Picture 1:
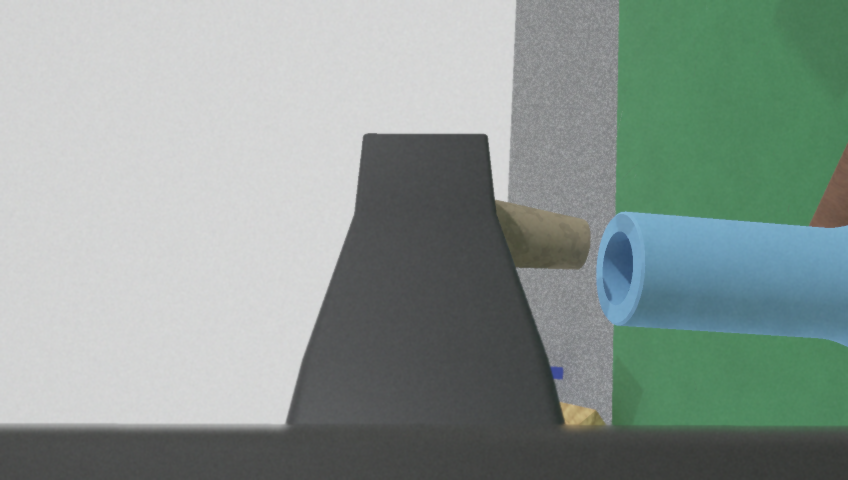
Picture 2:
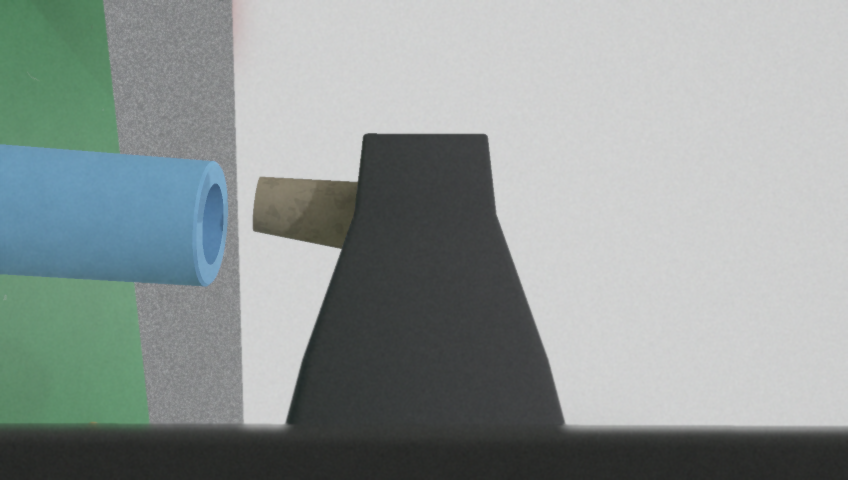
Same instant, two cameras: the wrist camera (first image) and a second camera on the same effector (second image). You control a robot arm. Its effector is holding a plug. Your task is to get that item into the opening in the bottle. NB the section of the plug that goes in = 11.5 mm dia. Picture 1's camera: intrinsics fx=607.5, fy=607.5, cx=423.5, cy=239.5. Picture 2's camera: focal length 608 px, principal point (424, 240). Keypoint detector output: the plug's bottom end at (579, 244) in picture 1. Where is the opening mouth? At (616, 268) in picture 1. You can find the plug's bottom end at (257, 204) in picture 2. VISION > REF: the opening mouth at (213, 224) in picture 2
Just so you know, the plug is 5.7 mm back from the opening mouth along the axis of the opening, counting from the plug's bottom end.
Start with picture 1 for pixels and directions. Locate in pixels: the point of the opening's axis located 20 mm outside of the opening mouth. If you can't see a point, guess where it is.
(498, 259)
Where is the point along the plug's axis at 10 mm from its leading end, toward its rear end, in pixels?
(522, 237)
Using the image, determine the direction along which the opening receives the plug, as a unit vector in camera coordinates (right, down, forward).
[0.99, 0.07, 0.09]
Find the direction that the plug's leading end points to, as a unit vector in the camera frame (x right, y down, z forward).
[0.98, 0.12, 0.16]
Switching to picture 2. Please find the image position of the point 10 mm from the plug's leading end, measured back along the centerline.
(321, 212)
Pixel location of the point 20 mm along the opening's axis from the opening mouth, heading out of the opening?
(347, 233)
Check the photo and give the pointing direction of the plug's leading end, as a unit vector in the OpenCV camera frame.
[-0.98, -0.12, -0.16]
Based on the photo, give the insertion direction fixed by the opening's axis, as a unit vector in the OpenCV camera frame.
[-0.99, -0.07, -0.09]
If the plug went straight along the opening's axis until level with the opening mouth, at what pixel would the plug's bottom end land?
(219, 201)
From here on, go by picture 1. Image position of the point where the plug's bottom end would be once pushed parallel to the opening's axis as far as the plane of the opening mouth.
(612, 246)
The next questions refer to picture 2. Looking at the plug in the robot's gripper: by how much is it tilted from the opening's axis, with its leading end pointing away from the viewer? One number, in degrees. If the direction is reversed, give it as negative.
-4
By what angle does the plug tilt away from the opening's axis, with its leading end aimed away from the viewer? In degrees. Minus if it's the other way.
-4
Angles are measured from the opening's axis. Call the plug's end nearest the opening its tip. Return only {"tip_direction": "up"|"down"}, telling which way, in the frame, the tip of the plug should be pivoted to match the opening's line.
{"tip_direction": "down"}
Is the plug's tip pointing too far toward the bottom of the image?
No
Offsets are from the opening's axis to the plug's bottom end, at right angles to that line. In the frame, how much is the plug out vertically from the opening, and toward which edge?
3.5 mm, toward the top edge
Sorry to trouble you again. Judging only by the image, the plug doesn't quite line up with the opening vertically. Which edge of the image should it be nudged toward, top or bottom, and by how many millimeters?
Bottom, 3.5 mm
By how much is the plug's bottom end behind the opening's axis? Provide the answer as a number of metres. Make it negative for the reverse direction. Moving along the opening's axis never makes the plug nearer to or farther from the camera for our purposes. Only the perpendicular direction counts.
+0.0026
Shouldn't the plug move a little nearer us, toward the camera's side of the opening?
Yes
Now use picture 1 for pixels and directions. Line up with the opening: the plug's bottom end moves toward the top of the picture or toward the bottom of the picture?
down
